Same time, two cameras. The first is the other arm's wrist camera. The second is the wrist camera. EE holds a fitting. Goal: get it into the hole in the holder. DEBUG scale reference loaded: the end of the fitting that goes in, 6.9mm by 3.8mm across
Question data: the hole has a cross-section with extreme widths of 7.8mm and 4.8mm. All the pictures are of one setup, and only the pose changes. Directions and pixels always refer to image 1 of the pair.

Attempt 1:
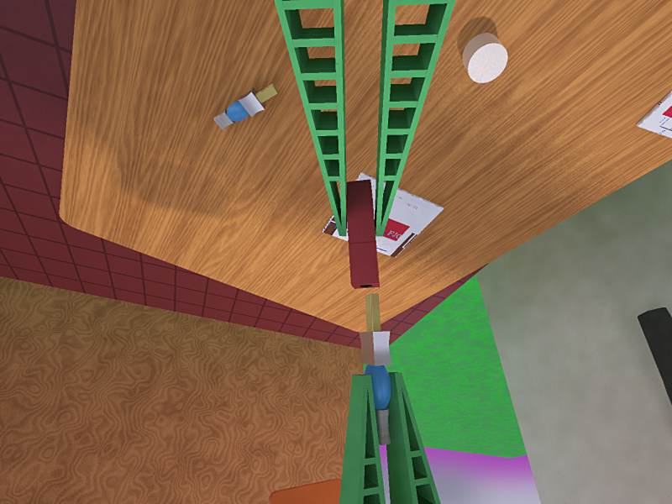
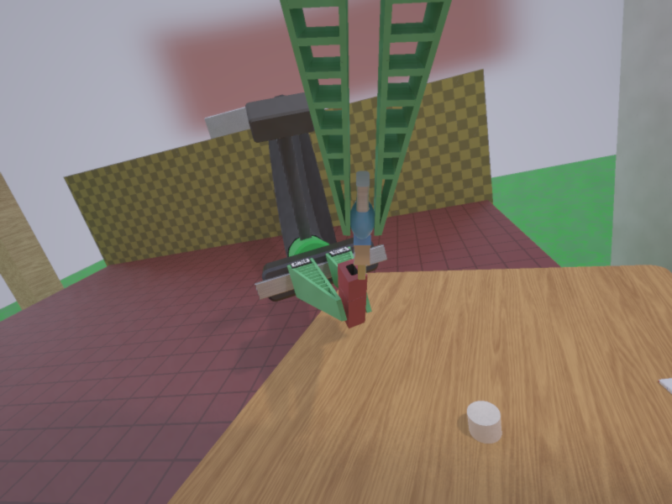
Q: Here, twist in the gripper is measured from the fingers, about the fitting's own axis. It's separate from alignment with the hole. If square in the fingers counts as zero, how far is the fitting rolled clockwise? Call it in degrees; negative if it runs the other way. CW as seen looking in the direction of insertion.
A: 0

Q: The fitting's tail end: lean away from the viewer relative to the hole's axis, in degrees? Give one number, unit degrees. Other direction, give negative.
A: 0
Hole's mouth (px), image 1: [366, 286]
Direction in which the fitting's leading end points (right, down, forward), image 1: [-0.03, -0.97, 0.22]

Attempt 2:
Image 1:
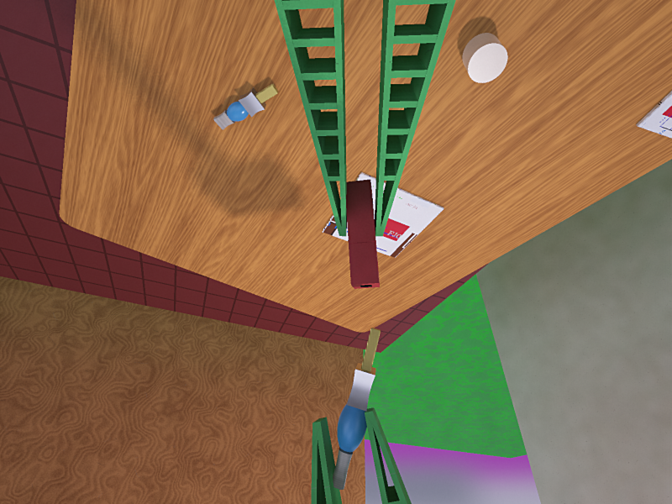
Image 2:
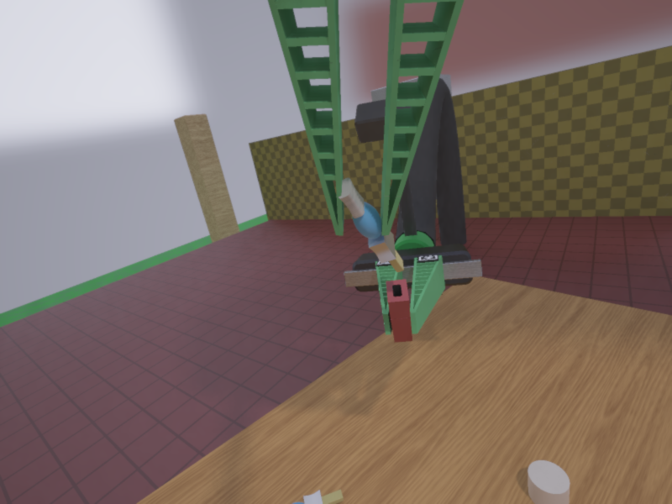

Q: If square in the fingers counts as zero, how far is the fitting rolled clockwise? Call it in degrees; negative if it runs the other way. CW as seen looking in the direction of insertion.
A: -1

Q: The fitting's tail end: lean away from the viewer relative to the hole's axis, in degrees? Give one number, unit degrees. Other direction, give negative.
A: 4
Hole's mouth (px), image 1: [366, 286]
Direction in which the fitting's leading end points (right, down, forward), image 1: [0.26, -0.96, 0.13]
